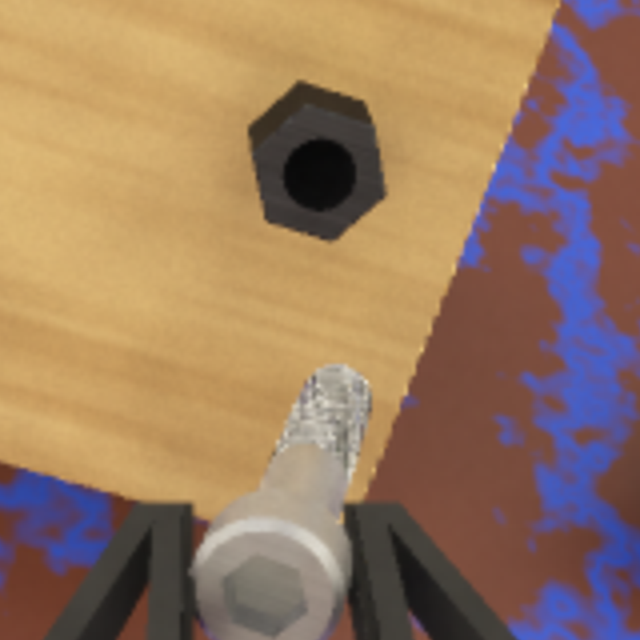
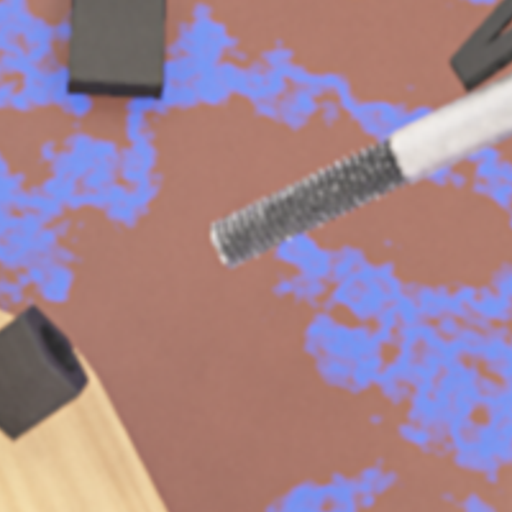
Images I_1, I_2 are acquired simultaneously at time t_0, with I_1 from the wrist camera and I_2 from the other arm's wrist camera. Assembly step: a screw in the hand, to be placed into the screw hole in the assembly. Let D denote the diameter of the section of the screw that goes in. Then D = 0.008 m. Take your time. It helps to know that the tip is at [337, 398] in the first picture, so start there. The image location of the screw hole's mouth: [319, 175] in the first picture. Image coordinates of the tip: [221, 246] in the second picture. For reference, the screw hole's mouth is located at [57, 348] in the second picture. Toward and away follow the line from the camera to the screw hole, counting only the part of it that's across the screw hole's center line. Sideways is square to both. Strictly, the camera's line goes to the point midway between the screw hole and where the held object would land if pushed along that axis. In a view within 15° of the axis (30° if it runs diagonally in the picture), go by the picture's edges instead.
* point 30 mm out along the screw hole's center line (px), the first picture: [339, 250]
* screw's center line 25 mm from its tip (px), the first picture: [311, 469]
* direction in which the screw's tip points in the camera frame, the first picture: [0.18, -0.34, 0.92]
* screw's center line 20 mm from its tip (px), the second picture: [342, 187]
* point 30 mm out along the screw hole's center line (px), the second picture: [224, 228]
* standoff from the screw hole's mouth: 26.1 mm
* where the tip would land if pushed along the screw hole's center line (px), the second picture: [89, 339]
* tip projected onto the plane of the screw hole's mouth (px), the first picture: [320, 318]
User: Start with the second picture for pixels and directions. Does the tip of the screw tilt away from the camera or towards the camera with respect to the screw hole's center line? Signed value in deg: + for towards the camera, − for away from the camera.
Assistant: -8
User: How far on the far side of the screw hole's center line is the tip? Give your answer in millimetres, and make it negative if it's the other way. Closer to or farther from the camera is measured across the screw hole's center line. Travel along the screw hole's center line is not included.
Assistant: 17.8
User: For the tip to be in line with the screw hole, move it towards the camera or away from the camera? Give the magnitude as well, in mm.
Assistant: 17.8 mm towards
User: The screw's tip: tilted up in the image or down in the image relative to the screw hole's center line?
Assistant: up
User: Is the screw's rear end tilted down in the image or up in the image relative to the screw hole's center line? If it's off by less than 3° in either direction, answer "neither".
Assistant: down
